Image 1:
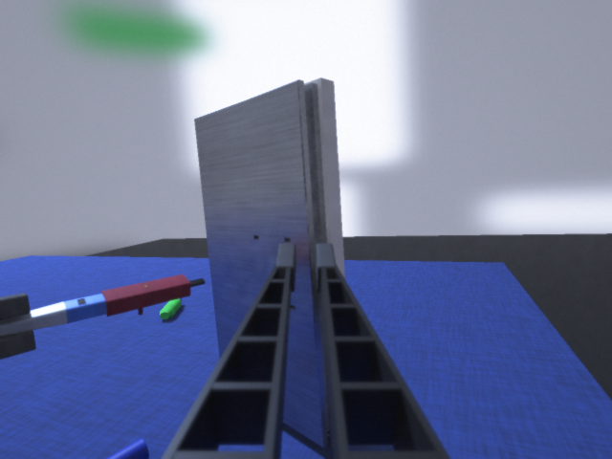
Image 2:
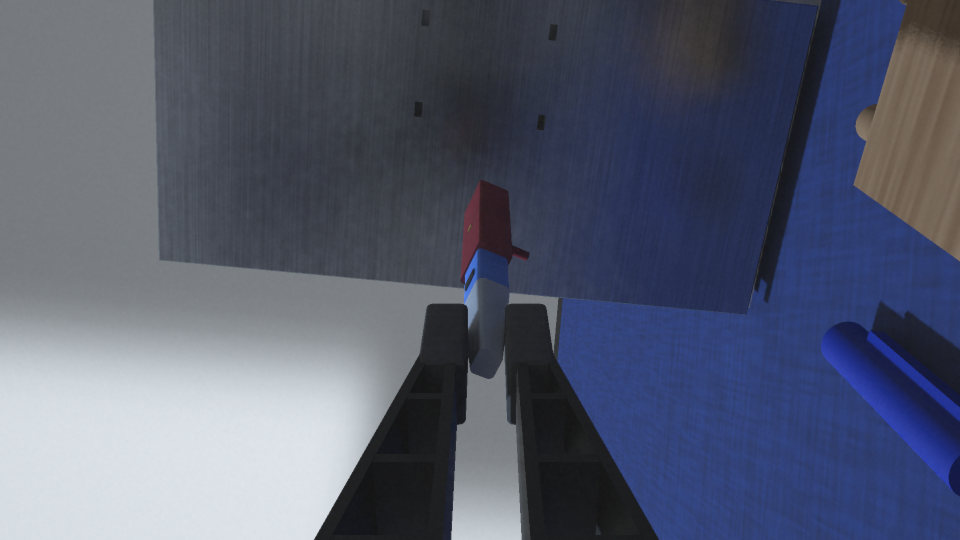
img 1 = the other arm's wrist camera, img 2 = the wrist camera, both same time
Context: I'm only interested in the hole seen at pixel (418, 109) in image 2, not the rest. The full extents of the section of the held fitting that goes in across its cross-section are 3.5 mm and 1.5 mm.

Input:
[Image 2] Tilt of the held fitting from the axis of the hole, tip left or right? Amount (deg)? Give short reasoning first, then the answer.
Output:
Tip at (486, 190)
50 mm back along its center line: (486, 284)
If it were straight, that would be at (493, 258)
The difference has a component of 6.6 px left
At about 5.37 px/mm, that's 6.6 / 5.37 = 1.2 mm
Its back end leans asin(1.2 / 50) = 1° that way, so its tip points right
=> right, 1 degree
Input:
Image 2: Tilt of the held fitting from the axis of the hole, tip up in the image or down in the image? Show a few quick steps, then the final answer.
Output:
Tip at (486, 190)
50 mm back along its center line: (486, 284)
If it were straight, that would be at (493, 258)
The difference has a component of 26.8 px down in the image
At about 5.04 px/mm, that's 26.8 / 5.04 = 5.3 mm
Its back end leans asin(5.3 / 50) = 6° that way, so its tip points up in the image
=> up
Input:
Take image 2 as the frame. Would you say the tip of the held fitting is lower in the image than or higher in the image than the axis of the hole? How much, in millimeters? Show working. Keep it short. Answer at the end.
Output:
Tip at (486, 190), hole at (418, 109)
Gap along the axis ≈ 24.1 mm
Pushed straight in, it lands at (484, 167)
Its miss has a component of 58.3 px down in the image
Scale that way ≈ 3.75 px/mm
Offset = 58.3 / 3.75 = 15.5 mm
=> lower, 15.5 mm
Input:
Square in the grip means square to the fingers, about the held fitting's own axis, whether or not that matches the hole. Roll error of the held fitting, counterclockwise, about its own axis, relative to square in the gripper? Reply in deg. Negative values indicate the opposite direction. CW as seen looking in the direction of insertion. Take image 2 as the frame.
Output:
-24
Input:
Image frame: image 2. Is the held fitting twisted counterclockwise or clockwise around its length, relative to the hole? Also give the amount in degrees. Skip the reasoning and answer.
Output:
clockwise, 18 degrees
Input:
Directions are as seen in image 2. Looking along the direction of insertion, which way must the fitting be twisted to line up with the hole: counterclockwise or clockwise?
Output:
counterclockwise
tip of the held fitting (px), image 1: (203, 281)
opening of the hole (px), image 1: (256, 237)
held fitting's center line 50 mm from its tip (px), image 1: (84, 308)
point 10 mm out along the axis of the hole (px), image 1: (240, 240)
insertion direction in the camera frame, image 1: [0.68, -0.14, 0.72]
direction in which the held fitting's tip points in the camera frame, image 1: [0.76, -0.12, 0.64]
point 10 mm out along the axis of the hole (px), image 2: (416, 115)
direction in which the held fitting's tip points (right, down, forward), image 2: [0.00, -0.44, 0.90]
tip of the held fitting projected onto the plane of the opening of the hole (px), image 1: (243, 270)
